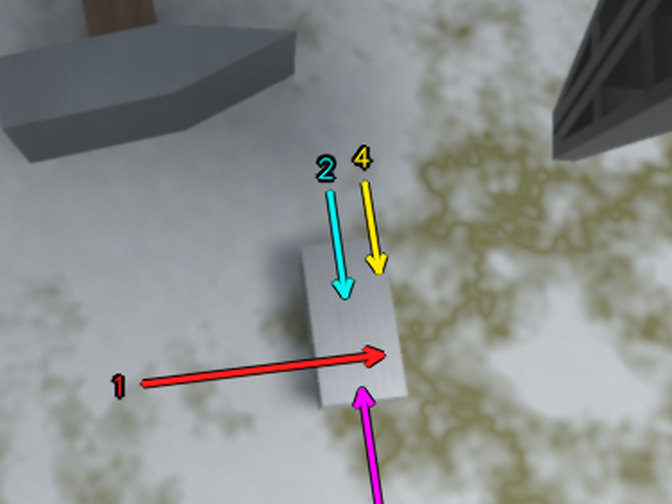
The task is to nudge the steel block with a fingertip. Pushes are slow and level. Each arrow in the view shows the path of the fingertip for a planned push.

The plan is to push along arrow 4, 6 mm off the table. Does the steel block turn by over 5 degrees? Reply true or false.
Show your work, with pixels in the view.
The push goes from (364, 183) to (378, 271).
In the view, it goes mostly down.
The center of mass is at (349, 325).
The push's line passes right of the center of mass.
Pushing down, right of the center of mass, turns it clockwise.
Answer: true
